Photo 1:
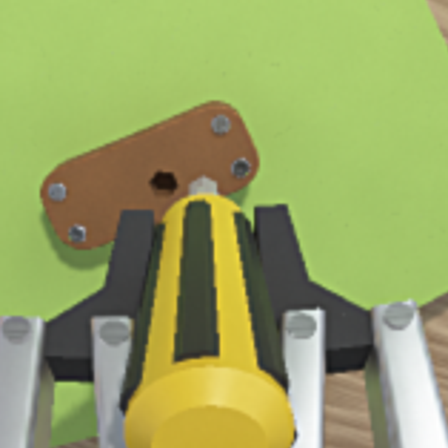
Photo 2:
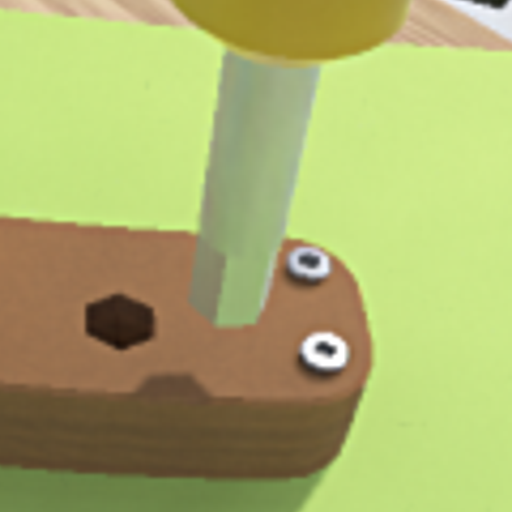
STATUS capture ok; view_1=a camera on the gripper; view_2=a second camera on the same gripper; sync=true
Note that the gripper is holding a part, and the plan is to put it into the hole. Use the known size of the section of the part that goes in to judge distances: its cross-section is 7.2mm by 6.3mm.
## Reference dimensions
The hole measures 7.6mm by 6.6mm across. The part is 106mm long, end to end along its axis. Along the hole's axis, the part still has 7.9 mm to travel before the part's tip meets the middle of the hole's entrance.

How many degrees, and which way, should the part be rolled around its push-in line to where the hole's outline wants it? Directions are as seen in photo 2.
22° counterclockwise.
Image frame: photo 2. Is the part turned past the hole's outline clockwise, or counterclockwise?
clockwise
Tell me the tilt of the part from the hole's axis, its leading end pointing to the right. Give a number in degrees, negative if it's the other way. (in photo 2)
1
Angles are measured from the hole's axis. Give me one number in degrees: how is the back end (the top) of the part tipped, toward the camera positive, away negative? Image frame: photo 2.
+3°
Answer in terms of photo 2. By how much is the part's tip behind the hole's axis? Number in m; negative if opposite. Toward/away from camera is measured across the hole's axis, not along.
-0.0025
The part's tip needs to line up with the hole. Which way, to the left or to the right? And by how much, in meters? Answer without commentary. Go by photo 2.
0.0094 m left
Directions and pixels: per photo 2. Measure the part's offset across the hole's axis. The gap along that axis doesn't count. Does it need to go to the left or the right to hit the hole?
left
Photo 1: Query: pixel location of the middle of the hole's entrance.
(163, 184)
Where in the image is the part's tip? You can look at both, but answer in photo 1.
(203, 190)
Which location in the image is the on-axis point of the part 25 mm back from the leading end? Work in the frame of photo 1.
(204, 221)
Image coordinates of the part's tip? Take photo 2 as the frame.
(227, 301)
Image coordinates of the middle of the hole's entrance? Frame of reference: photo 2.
(120, 321)
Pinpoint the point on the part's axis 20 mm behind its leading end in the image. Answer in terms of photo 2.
(257, 138)
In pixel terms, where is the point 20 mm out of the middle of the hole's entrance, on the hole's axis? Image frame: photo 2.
(137, 167)
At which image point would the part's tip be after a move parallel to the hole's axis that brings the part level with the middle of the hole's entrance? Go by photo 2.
(216, 356)
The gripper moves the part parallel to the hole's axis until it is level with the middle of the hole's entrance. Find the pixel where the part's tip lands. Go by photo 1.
(203, 183)
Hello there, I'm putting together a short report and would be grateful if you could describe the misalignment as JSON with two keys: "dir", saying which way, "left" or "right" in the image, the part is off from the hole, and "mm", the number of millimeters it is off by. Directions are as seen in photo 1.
{"dir": "right", "mm": 9.8}
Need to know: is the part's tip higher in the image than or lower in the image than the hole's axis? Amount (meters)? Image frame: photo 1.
0.0002 m higher
